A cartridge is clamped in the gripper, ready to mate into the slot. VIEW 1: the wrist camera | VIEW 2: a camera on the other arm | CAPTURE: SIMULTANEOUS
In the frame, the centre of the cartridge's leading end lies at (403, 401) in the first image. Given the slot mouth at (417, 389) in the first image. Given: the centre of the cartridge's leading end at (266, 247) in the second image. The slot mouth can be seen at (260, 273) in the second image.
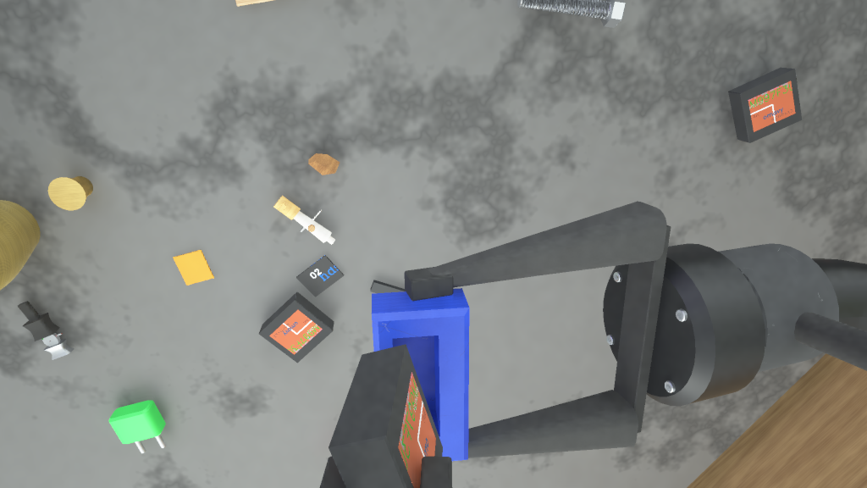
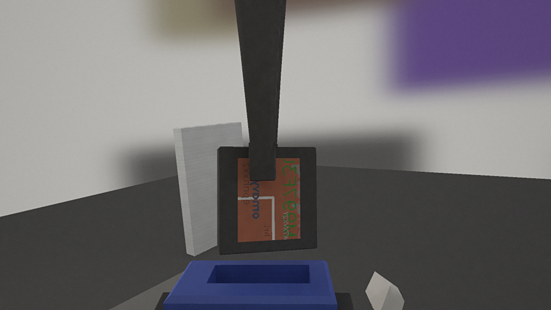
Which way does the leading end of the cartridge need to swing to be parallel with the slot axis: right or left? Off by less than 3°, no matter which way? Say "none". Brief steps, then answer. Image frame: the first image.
Leading end at (403, 401)
30 mm back along its center line: (391, 465)
If it were straight, that would be at (409, 465)
The difference has a component of 17.2 px left
At about 3.47 px/mm, that's 17.2 / 3.47 = 5.0 mm
Its tail end leans asin(5.0 / 30) = 10° that way, so its leading end points right
Answer: Left

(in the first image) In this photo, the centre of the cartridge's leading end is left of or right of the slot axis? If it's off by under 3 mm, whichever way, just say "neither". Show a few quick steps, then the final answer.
Leading end at (403, 401), slot at (417, 389)
Gap along the axis ≈ 9.7 mm
Pushed straight in, it lands at (402, 384)
Its miss has a component of 14.4 px left
Scale that way ≈ 2.76 px/mm
Offset = 14.4 / 2.76 = 5.2 mm
Answer: Left

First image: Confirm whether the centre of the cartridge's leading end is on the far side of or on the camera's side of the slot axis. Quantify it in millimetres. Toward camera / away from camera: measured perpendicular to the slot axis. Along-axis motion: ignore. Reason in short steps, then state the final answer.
The first image: leading end at (403, 401), slot at (417, 389)
The second image: leading end at (266, 247), slot at (260, 273)
Let g be the gap along the axis, d the offset away from the first image's camera, and s the offset to the right in the first image
s ≈ -5.2 mm
In the first image it looks 3.2 mm out along the axis: 0.58 g + 0.81 d + 0.02 s = 3.2
In the second image it looks 10.9 mm out along the axis: 0.89 g + 0.02 d - 0.46 s = 10.9
Solving: g = 9.6 mm, d = -2.8 mm
Answer: Camera's side, 2.8 mm

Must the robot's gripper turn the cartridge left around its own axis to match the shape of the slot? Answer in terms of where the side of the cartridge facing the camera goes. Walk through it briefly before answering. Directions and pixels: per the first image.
Across its leading end, its midline runs from (384, 405) to (423, 397)
Matched to the slot, that would run from (383, 400) to (424, 401)
So it's rolled about 16° left
Answer: No

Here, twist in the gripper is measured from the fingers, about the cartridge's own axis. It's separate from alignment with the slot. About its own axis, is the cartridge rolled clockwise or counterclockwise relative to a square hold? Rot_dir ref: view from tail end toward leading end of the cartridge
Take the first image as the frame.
Counterclockwise

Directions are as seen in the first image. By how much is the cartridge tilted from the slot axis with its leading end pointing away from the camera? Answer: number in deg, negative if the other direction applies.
1
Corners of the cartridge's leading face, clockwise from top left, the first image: (364, 354), (405, 345), (441, 445), (402, 453)
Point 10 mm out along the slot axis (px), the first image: (419, 407)
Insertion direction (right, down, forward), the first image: [-0.11, -0.33, 0.94]
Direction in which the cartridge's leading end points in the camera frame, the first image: [0.06, -0.33, 0.94]
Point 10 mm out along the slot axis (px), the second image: (259, 251)
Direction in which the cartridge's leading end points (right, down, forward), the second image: [0.01, 1.00, -0.03]
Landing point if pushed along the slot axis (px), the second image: (266, 267)

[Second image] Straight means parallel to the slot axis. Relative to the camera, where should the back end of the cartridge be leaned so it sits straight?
Toward the camera

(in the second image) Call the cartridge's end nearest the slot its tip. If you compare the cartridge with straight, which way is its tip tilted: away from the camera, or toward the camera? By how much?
Toward the camera, 9 degrees
